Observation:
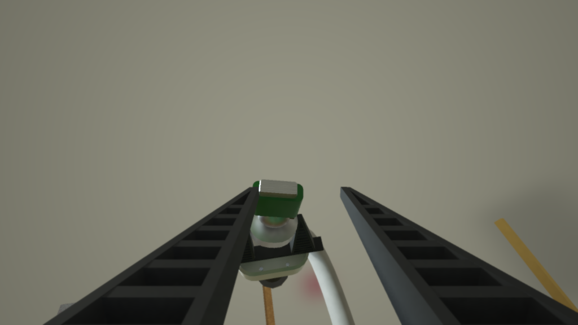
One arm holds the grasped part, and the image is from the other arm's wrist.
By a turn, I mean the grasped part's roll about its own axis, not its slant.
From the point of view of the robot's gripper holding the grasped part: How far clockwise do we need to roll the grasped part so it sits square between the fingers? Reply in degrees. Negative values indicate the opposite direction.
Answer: 11
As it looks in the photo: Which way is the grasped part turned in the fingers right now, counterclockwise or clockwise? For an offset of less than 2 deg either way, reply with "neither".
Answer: clockwise
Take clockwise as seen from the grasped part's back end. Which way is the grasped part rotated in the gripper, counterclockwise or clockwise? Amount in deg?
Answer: counterclockwise, 11 deg
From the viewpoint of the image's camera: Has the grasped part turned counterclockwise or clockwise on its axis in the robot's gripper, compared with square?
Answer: clockwise
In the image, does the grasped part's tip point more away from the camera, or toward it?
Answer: toward
